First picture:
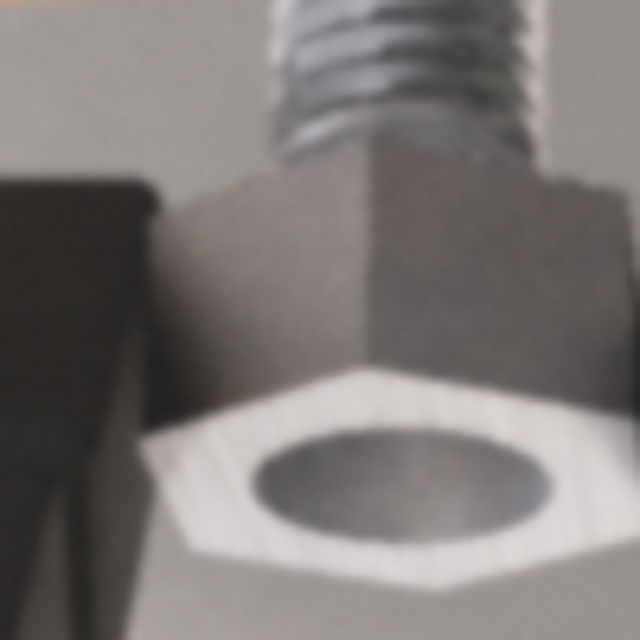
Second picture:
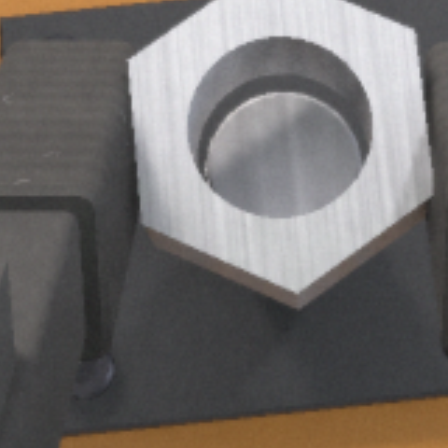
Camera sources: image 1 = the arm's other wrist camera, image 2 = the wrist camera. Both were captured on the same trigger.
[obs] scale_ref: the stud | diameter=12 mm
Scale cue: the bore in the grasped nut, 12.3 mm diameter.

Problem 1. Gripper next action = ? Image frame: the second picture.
It's lined up and straight, so push it straight on.
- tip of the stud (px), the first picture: [406, 184]
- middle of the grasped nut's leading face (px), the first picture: [405, 263]
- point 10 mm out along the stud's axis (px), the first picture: [403, 398]
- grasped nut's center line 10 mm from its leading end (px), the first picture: [402, 484]
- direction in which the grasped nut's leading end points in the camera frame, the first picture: [0.01, -0.89, 0.46]
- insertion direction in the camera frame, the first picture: [0.01, -0.89, 0.46]
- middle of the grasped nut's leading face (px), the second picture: [282, 156]
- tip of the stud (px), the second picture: [283, 166]
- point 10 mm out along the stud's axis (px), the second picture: [281, 138]
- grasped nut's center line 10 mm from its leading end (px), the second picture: [279, 126]
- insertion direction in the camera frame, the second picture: [0.02, 0.23, 0.97]
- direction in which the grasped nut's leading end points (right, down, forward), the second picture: [0.02, 0.23, 0.97]
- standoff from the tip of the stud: 3.8 mm
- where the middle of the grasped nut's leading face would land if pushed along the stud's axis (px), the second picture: [283, 166]
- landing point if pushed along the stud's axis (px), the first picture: [406, 184]
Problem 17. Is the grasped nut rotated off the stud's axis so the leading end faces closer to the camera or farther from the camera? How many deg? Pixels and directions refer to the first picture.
0.1° closer
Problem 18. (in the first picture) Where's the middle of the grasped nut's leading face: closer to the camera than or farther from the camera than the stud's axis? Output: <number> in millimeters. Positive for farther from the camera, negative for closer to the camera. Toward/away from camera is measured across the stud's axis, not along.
0.0
